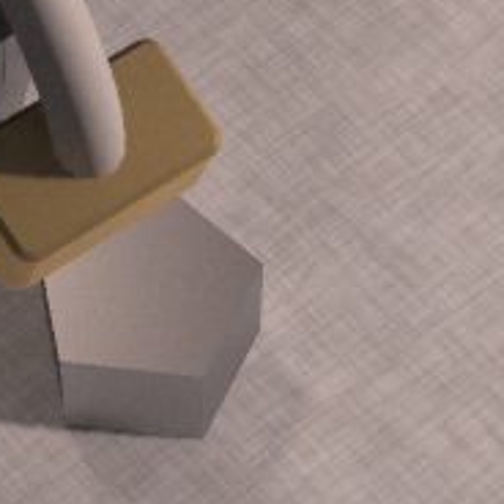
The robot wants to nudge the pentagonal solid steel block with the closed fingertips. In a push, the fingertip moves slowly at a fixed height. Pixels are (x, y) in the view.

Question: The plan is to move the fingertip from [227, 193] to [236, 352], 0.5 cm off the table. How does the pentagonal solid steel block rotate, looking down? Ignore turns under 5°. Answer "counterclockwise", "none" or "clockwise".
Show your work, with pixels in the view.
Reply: In the view, it goes mostly down.
The center of mass is at [145, 317]. Projected to the push's height, it's at [146, 341].
The push's line passes right of the center of mass.
Pushing down, right of the center of mass, turns it clockwise.
Answer: clockwise
